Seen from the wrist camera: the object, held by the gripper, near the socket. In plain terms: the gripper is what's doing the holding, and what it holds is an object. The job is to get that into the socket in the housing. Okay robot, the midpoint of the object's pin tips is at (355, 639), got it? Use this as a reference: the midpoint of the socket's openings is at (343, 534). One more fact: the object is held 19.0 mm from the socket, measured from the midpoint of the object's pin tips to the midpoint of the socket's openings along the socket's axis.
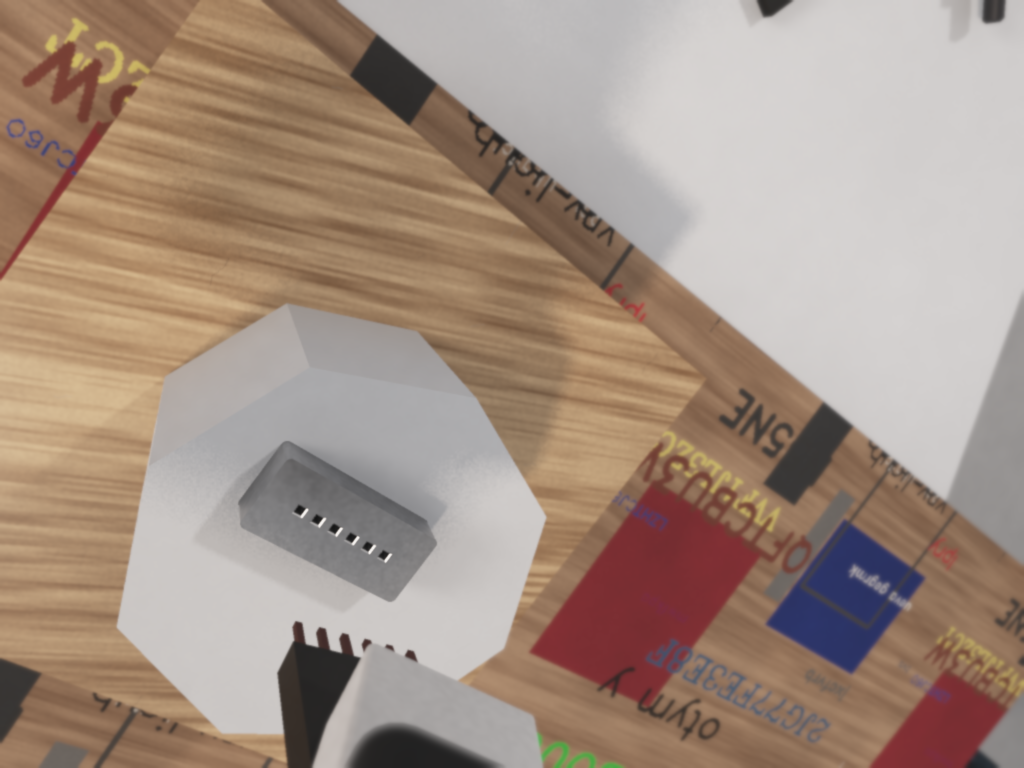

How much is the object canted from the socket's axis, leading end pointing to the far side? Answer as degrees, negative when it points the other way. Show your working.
If it were straight, the object would be seen about 36° from end-on
It's seen about 36° from end-on
Its tail end leans 36 - 36 = 0°
So: 0
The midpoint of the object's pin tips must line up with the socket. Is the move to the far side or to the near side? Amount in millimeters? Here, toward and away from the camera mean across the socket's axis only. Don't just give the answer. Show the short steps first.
Leading end at (355, 639), socket at (343, 534)
Gap along the axis ≈ 19.0 mm
Pushed straight in, it lands at (331, 548)
Its miss has a component of 10.2 px to the far side
Scale that way ≈ 7.05 px/mm
Offset = 10.2 / 7.05 = 1.4 mm
So: Near side, 1.4 mm
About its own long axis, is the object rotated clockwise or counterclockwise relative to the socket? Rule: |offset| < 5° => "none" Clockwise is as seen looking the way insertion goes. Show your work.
Across its leading end, its midline runs from (293, 623) to (412, 653)
Matched to the socket, that would run from (300, 613) to (406, 663)
So it's rolled about 11° counterclockwise
So: Counterclockwise
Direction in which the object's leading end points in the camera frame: [-0.33, -0.31, 0.89]
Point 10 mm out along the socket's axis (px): (355, 576)
